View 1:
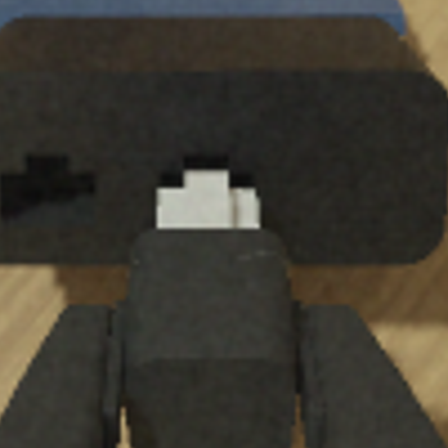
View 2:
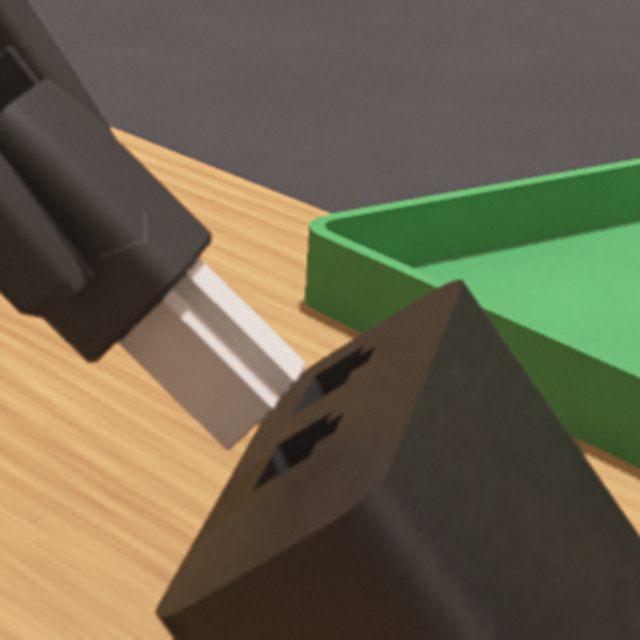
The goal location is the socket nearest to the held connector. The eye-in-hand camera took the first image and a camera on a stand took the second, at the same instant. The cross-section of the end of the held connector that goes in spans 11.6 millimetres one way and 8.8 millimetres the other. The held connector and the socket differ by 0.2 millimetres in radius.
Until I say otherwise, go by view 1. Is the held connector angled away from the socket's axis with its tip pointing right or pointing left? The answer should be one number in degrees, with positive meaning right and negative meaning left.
1
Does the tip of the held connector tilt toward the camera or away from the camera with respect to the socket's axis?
toward
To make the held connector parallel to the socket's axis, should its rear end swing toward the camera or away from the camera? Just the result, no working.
toward
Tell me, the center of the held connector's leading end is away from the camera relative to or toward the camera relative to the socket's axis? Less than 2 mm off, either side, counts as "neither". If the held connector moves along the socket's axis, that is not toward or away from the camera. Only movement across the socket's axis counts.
neither
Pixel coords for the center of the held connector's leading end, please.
(206, 211)
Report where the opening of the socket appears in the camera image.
(206, 198)
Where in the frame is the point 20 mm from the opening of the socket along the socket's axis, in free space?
(209, 256)
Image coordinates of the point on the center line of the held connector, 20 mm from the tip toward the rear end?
(208, 305)
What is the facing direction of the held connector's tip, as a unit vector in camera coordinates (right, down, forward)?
[0.01, -0.48, 0.88]
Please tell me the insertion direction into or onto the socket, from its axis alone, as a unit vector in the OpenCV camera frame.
[0.00, -0.30, 0.95]
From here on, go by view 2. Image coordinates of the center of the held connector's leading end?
(264, 409)
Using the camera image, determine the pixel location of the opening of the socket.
(293, 450)
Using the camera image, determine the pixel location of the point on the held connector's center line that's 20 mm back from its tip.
(118, 265)
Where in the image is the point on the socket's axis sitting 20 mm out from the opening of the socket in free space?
(176, 284)
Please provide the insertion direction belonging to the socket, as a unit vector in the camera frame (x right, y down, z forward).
[0.57, 0.82, 0.06]
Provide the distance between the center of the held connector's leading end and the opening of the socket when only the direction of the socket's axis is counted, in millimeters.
5.0 mm
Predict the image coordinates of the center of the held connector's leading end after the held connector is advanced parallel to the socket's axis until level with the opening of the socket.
(293, 450)
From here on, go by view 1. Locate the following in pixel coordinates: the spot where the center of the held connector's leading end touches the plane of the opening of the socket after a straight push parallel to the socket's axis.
(206, 198)
